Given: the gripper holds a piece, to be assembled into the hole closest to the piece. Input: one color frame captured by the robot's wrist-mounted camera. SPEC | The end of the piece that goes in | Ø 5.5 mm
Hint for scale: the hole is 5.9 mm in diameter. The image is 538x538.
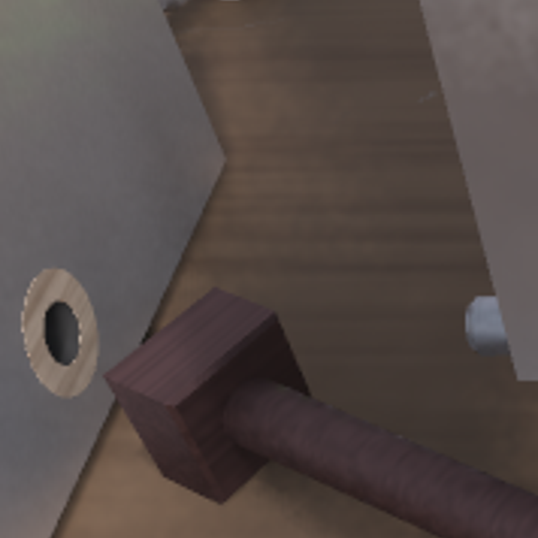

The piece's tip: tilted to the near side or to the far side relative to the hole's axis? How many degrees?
0.4° to the far side
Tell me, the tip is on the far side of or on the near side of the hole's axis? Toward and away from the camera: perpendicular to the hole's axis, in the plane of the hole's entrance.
far side
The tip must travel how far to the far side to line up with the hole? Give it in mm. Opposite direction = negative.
-2.9
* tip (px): [471, 326]
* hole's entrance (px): [62, 333]
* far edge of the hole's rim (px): [80, 332]
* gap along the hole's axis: 36.5 mm
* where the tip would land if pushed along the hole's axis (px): [80, 341]
